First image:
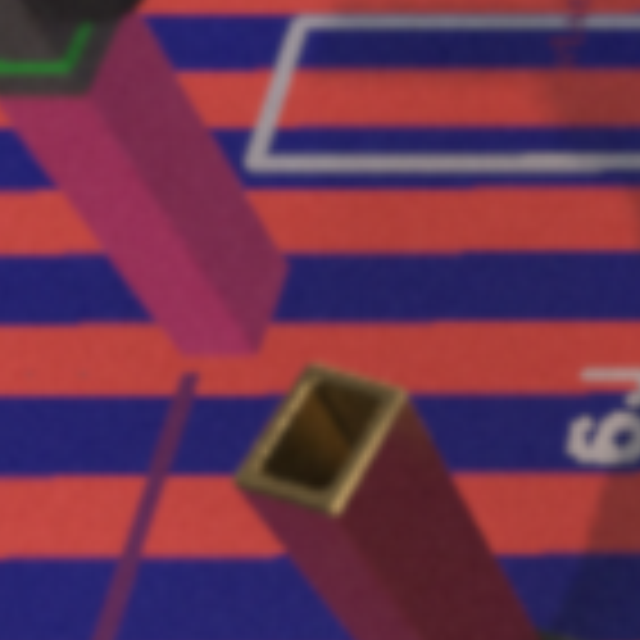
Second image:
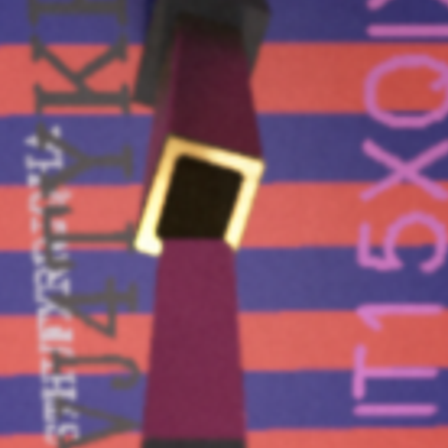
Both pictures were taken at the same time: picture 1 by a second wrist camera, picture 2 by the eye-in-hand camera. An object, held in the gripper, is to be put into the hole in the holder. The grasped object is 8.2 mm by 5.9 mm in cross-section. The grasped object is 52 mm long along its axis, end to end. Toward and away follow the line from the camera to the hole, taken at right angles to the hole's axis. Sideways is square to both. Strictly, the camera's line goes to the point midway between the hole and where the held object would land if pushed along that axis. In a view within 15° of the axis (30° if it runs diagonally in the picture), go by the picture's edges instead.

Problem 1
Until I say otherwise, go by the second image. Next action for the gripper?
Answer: Twist the object 16 deg clockwise, as seen from its rear end. Then push it straight in.
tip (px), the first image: [236, 310]
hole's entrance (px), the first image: [319, 434]
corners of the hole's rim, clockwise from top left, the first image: [312, 377], [383, 398], [326, 493], [253, 471]
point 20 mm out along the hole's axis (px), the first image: [237, 309]
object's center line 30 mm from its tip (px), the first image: [65, 50]
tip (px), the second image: [196, 286]
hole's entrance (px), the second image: [198, 206]
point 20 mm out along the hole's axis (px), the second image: [198, 288]
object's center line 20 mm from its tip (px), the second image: [194, 409]
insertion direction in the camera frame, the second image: [-0.04, -0.36, 0.93]
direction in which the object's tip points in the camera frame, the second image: [-0.04, -0.36, 0.93]
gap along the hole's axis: 1.97 cm
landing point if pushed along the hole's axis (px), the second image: [197, 205]
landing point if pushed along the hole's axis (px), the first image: [317, 433]
